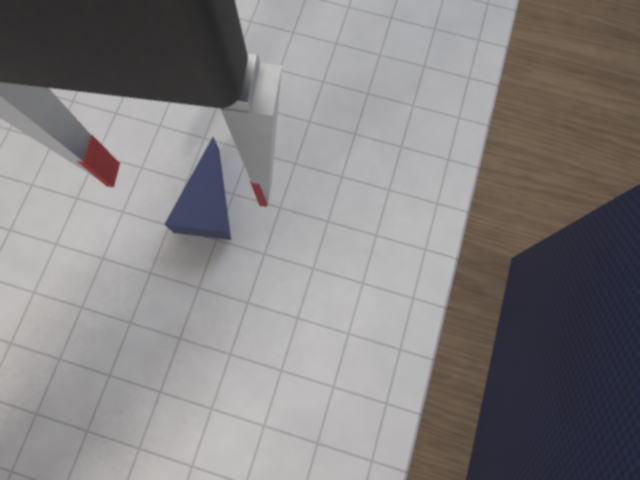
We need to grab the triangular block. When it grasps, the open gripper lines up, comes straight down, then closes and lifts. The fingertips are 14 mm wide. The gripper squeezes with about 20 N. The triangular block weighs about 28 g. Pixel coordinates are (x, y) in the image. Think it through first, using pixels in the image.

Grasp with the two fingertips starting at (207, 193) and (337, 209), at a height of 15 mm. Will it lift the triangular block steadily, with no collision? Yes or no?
Way in: a finger hits the triangular block at (206, 179).
Answer: No
